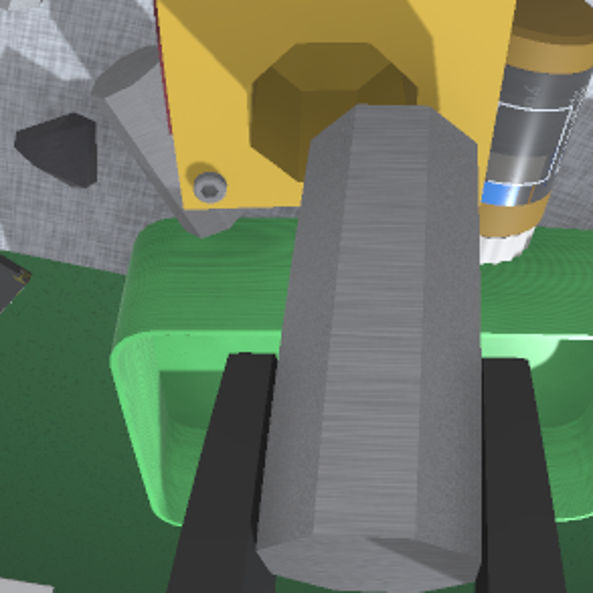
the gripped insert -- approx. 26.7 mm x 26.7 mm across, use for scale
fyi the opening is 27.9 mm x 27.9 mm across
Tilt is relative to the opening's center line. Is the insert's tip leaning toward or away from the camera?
It's leaning toward the camera.
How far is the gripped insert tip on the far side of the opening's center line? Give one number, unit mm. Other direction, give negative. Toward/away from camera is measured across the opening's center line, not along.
6.2
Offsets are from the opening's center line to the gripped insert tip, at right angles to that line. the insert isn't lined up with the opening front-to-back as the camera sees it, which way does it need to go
forward, toward the camera
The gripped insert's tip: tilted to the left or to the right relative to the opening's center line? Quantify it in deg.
7 degrees right
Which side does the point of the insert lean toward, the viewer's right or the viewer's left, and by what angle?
The viewer's right, 7°
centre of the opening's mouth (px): [331, 116]
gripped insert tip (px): [394, 164]
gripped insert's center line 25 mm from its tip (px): [386, 288]
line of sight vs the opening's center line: 33 degrees
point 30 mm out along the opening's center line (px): [335, 233]
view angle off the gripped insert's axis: 46 degrees
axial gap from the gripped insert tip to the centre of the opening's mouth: 6.8 mm
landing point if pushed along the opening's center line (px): [391, 141]
